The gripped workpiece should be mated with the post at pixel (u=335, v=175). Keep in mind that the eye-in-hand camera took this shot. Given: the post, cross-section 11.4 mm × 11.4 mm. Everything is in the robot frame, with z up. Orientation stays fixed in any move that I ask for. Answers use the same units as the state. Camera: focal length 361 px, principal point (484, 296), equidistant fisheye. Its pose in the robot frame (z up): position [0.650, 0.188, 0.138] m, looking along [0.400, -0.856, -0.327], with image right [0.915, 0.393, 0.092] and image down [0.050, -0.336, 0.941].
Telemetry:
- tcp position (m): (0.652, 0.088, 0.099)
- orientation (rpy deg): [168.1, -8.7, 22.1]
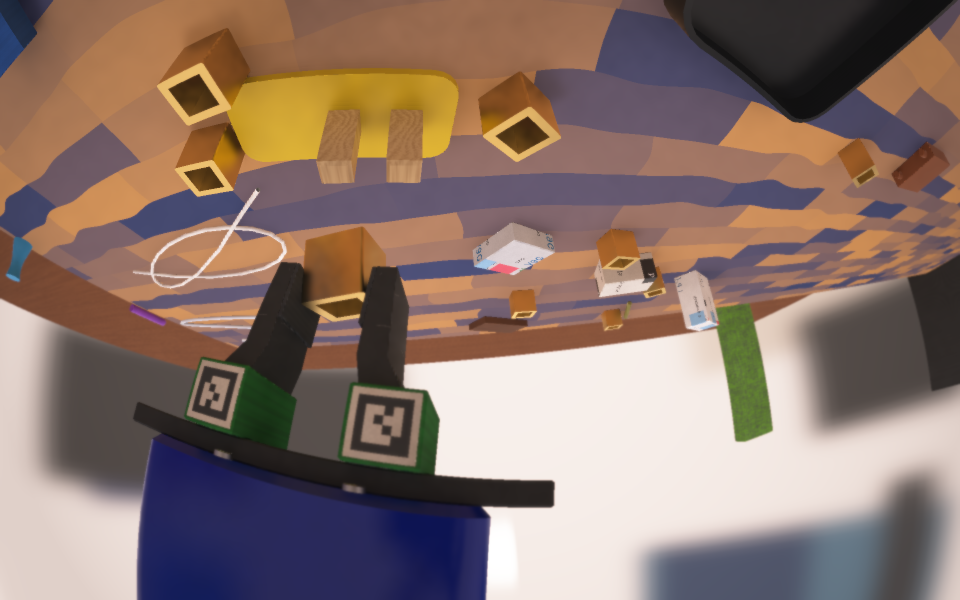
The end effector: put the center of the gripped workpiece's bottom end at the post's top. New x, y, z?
(0.646, 0.095, 0.076)

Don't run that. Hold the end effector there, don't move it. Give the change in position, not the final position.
(0.000, 0.000, 0.000)
